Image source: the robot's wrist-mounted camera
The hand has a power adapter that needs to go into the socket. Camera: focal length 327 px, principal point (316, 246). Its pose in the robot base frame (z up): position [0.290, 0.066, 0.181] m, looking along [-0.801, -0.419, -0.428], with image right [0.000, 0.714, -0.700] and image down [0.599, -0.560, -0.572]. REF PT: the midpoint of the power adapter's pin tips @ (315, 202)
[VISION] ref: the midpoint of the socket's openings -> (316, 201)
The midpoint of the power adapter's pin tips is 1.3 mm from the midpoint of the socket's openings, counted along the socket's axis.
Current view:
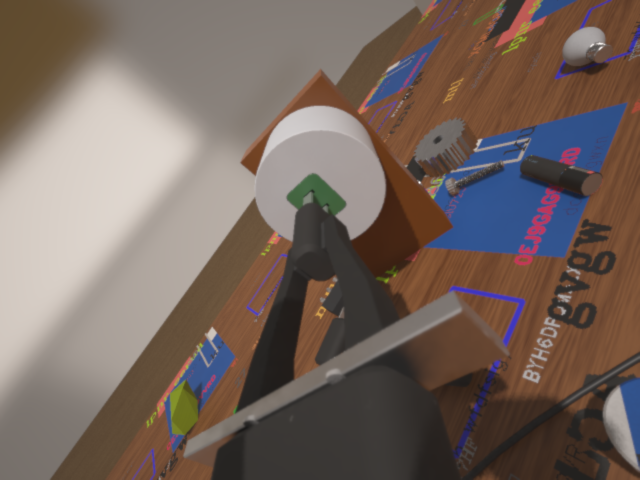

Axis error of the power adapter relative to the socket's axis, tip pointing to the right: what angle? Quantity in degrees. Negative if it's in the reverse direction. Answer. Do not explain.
0

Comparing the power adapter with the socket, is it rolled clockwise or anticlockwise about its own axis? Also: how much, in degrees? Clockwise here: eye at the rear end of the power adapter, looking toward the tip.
0°

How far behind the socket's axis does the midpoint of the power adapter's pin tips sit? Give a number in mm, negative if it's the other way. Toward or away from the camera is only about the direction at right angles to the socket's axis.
-0.1

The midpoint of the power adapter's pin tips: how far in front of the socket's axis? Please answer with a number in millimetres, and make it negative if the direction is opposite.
+0.1

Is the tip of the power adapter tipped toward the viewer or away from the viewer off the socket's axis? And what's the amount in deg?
0°

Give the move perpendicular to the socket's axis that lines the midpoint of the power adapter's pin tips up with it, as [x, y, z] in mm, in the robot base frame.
[0.0, 0.3, -0.5]

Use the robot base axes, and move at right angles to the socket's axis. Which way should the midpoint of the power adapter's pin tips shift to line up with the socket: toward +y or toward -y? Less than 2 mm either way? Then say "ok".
ok

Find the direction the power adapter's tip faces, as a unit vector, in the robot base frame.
[-1.00, 0.00, 0.00]

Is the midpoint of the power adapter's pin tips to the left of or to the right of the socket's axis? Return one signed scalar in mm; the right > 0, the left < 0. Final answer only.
-0.5
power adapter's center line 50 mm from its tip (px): (315, 254)
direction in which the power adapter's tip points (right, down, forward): [0.00, -0.60, 0.80]
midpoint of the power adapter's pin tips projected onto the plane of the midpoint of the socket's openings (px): (315, 201)
